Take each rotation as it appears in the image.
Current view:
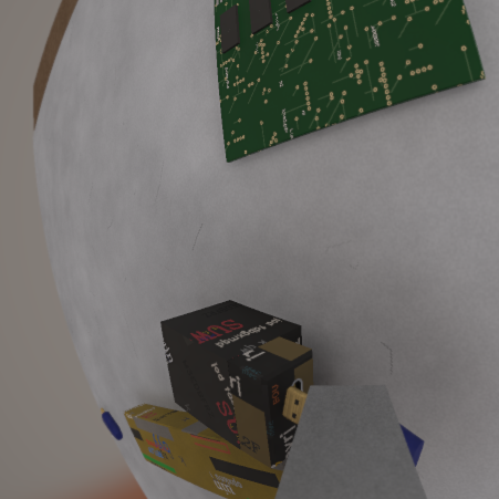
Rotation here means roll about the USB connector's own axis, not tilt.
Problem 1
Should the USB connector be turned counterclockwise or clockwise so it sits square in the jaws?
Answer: Counterclockwise
